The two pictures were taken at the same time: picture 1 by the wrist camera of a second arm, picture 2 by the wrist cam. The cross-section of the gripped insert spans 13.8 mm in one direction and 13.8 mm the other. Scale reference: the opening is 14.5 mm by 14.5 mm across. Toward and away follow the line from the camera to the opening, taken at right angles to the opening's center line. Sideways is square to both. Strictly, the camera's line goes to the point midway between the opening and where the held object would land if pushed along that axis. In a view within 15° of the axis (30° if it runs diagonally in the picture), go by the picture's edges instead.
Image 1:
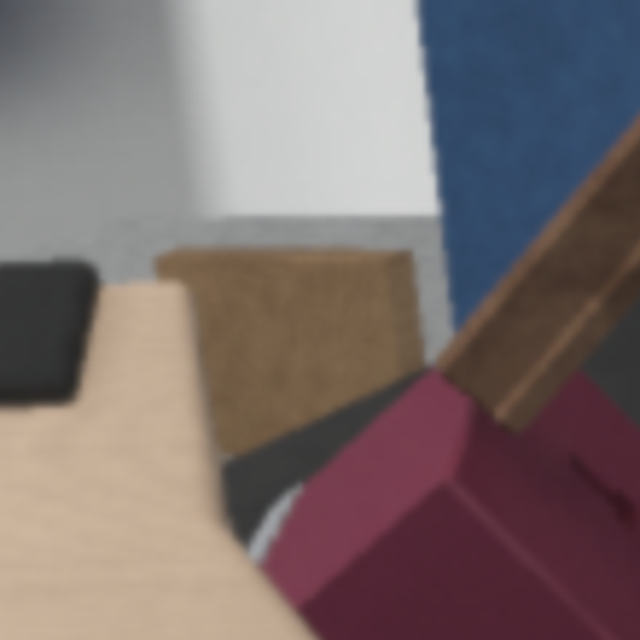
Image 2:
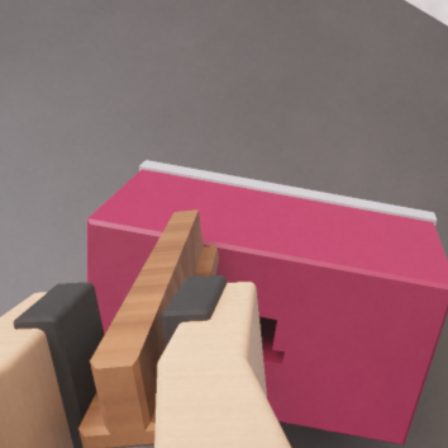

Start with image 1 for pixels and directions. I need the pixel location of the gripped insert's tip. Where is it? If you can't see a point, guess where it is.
x=471, y=395
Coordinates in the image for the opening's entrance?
x=603, y=490
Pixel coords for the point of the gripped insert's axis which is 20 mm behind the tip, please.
x=561, y=290
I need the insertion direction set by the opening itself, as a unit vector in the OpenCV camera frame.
[-0.64, 0.64, 0.42]
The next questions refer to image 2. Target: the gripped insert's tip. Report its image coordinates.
x=190, y=235
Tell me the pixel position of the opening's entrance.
x=261, y=339
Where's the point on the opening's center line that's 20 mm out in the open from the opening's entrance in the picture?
x=253, y=376
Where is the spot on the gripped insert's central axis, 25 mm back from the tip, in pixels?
x=179, y=263
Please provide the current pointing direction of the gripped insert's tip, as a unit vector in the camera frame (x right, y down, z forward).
[-0.02, -0.40, 0.92]
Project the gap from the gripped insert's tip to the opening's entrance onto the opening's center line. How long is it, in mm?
2.2 mm
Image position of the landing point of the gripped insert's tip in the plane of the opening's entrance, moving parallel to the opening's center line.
x=192, y=232
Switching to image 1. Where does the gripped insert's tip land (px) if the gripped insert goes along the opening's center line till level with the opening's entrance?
x=460, y=405
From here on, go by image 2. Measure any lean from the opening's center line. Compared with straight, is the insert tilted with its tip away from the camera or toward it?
It's tilted with its tip away from the camera.
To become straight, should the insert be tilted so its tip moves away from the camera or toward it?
It should be tilted so its tip moves toward the camera.
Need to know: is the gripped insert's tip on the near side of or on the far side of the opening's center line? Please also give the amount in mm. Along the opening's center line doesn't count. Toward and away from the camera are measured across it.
23.0 mm to the near side
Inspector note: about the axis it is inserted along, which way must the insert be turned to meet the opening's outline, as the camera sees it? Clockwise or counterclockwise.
clockwise
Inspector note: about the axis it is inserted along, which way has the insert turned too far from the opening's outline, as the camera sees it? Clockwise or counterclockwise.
counterclockwise
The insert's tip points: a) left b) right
a
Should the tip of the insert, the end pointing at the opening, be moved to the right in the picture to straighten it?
Yes
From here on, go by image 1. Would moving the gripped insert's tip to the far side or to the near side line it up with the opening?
Far side
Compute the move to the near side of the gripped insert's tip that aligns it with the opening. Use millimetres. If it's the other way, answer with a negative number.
-28.1
